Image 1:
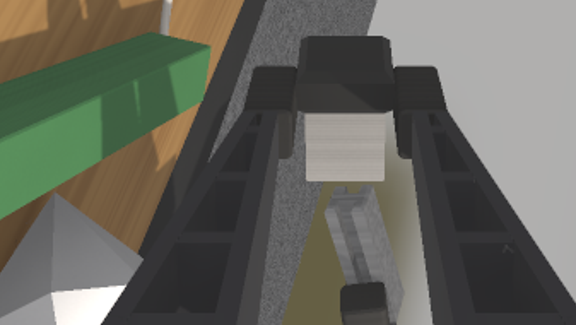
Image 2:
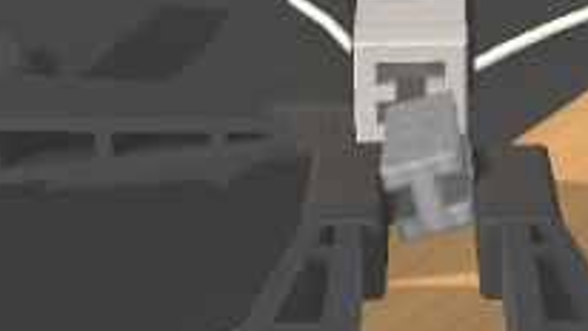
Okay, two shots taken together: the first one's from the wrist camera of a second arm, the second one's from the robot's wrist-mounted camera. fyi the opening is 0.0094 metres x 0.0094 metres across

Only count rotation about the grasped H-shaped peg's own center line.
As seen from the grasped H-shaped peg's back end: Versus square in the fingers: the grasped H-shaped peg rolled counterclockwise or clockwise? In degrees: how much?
counterclockwise, 16°
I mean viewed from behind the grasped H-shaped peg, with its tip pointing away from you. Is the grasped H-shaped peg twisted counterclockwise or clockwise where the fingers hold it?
counterclockwise
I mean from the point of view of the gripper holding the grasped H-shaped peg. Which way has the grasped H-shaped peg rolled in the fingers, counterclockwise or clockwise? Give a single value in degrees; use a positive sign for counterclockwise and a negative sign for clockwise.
16
